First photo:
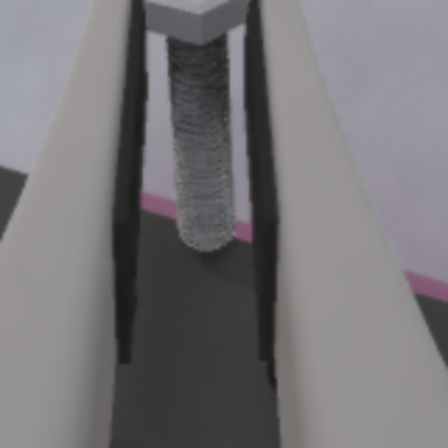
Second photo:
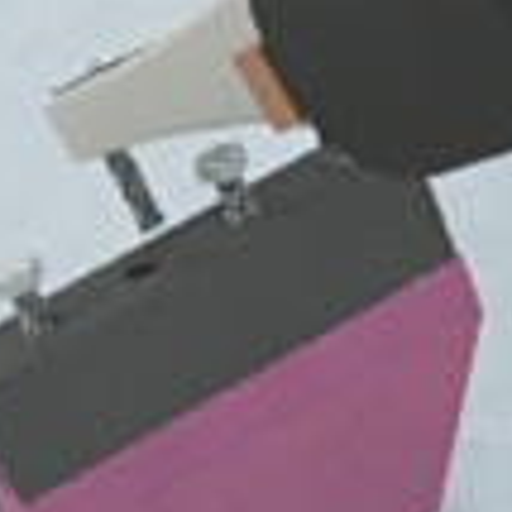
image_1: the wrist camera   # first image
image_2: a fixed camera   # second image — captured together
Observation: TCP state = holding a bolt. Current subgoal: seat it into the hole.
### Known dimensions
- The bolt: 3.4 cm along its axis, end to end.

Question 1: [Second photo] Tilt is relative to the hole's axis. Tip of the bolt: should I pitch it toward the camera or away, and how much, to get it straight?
Away, 3.5°

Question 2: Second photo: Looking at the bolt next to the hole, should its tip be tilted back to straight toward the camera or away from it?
Its tip should be tilted back away from the camera.

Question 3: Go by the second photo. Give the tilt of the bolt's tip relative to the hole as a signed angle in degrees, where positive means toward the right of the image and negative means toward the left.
+3.9°

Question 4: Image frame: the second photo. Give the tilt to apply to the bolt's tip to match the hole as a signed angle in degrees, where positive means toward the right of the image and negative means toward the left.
-3.9°

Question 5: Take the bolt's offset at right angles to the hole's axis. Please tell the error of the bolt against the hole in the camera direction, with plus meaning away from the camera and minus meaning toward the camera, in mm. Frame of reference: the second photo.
+11.6 mm
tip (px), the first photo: x=206, y=229
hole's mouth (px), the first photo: x=99, y=300
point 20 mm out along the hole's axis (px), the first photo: x=84, y=175
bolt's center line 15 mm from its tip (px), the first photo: x=201, y=126
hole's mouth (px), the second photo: x=142, y=269
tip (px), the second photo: x=153, y=226
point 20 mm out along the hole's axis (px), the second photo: x=100, y=177
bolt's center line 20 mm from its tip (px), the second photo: x=106, y=137
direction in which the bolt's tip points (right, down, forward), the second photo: [0.44, 0.83, 0.35]
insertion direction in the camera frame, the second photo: [0.36, 0.84, 0.41]
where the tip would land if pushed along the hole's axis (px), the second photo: x=158, y=237
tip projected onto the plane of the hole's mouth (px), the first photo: x=207, y=243

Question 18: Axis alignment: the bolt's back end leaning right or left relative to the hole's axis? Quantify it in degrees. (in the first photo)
0.7 deg left

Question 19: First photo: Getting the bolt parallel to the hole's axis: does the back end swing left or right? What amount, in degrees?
0.7 deg right
